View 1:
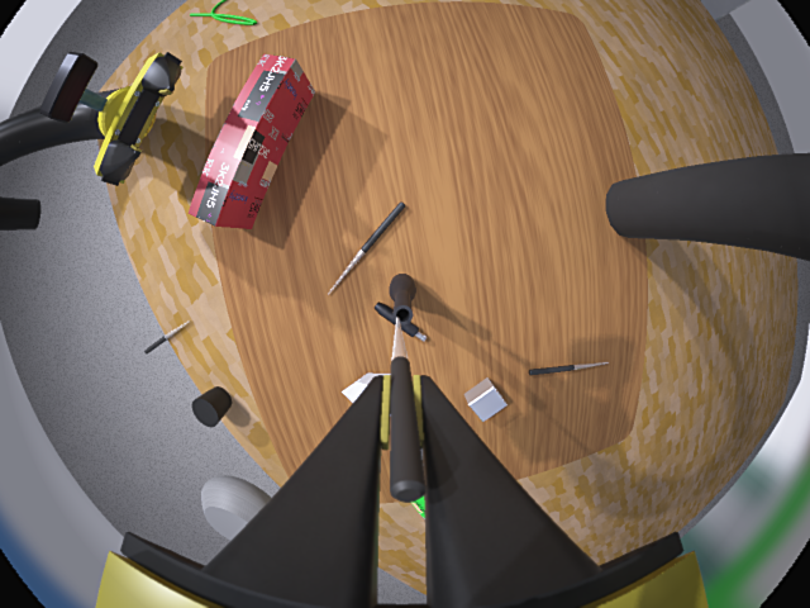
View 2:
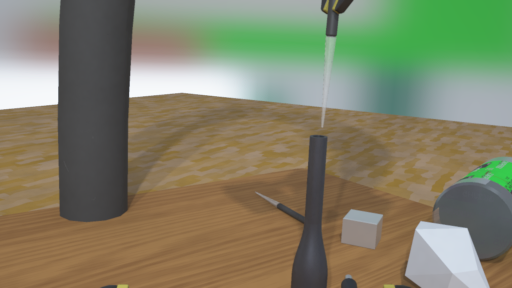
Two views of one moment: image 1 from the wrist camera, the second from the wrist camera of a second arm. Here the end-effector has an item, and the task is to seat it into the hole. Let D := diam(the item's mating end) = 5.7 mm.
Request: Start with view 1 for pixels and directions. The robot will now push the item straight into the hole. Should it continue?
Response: Not yet. Swing the item's rear end 3° toward the top of the picture, pivoting on its tip. Move the item 2.5 mm to the right. Then push it straight in.
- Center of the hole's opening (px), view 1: (402,315)
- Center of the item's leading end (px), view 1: (397,318)
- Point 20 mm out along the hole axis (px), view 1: (403,325)
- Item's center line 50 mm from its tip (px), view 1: (400,365)
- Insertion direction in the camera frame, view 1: [0.00, -0.16, 0.99]
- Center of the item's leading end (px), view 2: (322,127)
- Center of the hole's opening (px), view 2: (318,136)
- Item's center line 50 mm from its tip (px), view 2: (331,35)
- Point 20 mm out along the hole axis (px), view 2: (321,100)
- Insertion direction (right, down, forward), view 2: [-0.04, 0.98, 0.20]
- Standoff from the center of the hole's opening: 5.6 mm
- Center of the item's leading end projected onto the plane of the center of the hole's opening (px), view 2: (321,137)
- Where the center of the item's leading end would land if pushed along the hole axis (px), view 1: (397,315)
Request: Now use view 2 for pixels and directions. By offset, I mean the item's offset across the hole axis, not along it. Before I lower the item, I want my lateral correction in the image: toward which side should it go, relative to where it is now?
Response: The left.
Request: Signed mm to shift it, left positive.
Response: 1.6 mm
